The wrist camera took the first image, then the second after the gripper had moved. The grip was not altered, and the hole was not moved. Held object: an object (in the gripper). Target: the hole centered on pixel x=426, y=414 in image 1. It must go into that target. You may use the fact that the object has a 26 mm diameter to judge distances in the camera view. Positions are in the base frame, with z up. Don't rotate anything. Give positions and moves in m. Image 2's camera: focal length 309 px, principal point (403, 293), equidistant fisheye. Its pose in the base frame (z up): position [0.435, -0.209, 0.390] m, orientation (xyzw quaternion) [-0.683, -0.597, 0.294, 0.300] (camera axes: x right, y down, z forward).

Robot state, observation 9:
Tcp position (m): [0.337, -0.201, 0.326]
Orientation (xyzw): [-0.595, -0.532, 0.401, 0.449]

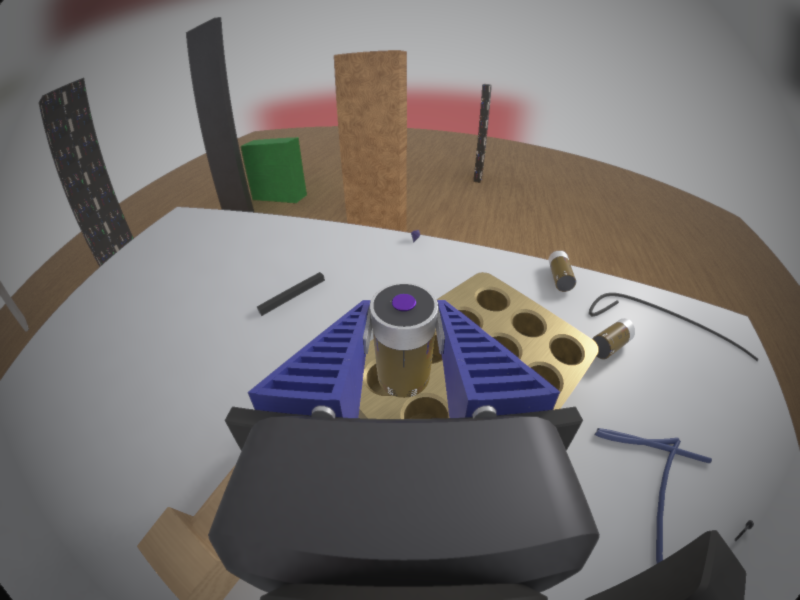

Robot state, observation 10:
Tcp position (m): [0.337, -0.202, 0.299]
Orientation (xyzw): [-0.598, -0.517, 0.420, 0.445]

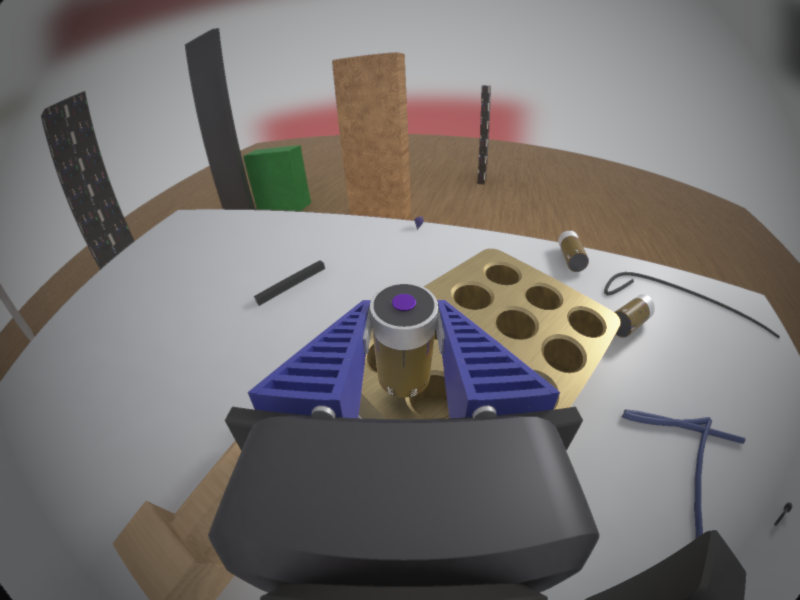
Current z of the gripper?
0.299

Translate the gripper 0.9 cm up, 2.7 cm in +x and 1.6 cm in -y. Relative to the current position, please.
[0.027, -0.016, 0.009]
